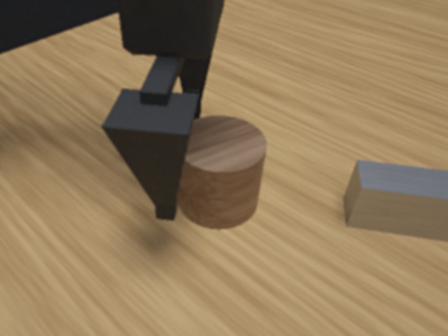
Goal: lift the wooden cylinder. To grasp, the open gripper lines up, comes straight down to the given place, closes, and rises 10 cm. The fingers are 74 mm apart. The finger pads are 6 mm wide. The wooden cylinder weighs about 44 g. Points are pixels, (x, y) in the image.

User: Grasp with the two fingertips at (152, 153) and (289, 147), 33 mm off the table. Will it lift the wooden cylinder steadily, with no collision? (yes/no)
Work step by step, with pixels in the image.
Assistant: Way in: clear.
The fingers overlap it by 9 mm from their tips.
Width at the pads: 46 mm
Once gripped, the pads press on it head-on.
Weight: about 44 g
Center of mass: (219, 171), 3 mm horizontally from the middle of where it's gripped
The pads can hold that.
Answer: yes
